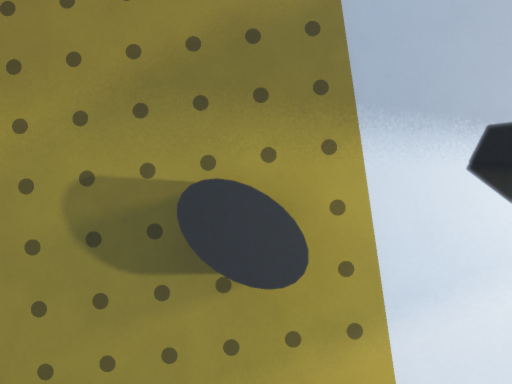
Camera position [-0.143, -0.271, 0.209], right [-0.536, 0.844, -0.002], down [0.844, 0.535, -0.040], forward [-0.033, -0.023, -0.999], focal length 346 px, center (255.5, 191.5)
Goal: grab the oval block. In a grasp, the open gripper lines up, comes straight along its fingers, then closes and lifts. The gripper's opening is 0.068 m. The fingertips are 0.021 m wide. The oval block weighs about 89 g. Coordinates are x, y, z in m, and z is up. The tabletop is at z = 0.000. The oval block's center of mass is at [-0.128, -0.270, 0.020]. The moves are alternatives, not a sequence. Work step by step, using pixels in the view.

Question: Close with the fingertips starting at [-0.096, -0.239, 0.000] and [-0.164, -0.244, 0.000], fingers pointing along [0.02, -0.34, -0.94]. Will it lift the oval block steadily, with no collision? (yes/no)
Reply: Open fingertips: [260, 302] and [313, 202]
Their height above the table: 0.000 m
Way in: a finger hits the table at [330, 208].
Answer: no

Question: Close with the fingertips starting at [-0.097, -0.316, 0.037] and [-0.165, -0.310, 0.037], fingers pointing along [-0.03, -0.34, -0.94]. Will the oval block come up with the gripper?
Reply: Open fingertips: [129, 236] and [214, 128]
Their height above the table: 0.037 m
Way in: clear.
The fingers overlap it by 0.008 m from their tips.
They meet a corner or a slope.
That's too steep for friction to hold.
Answer: No.

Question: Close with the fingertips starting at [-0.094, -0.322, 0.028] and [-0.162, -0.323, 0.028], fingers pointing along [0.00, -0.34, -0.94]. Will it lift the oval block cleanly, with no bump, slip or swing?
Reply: Open fingertips: [123, 233] and [193, 123]
Their height above the table: 0.028 m
Way in: clear.
Between the pads: nothing. They close 0.001 m to the side of it.
Answer: No

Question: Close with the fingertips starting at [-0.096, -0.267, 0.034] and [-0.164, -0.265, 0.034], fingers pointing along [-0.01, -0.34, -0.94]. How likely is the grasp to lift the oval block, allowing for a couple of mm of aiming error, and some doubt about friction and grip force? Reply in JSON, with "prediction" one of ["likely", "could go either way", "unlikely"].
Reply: Open fingertips: [214, 290] and [289, 177]
Their height above the table: 0.034 m
Way in: clear.
The fingers overlap it by 0.011 m from their tips.
Width at the pads: 0.044 m
Once gripped, the pads press on it head-on.
Weight: about 89 g
Center of mass: [244, 230]
The pads can hold that.
Answer: {"prediction": "likely"}
